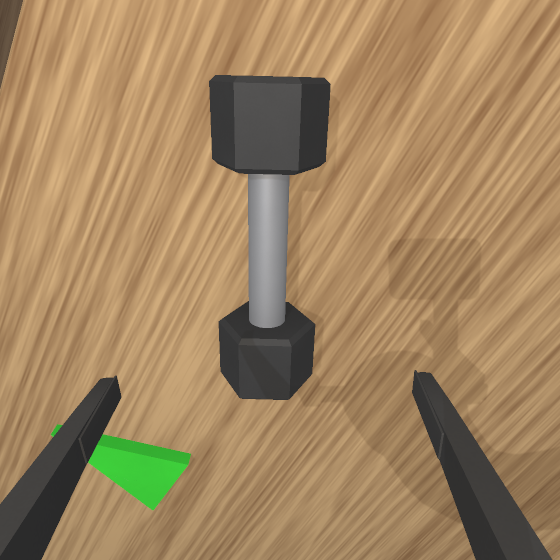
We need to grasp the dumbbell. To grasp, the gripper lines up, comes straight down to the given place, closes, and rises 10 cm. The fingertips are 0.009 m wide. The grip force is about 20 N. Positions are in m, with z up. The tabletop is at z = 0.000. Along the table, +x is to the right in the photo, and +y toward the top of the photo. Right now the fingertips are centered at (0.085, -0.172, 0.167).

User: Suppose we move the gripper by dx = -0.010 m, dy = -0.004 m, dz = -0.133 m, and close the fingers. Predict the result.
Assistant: It slips out of the fingers as they lift.
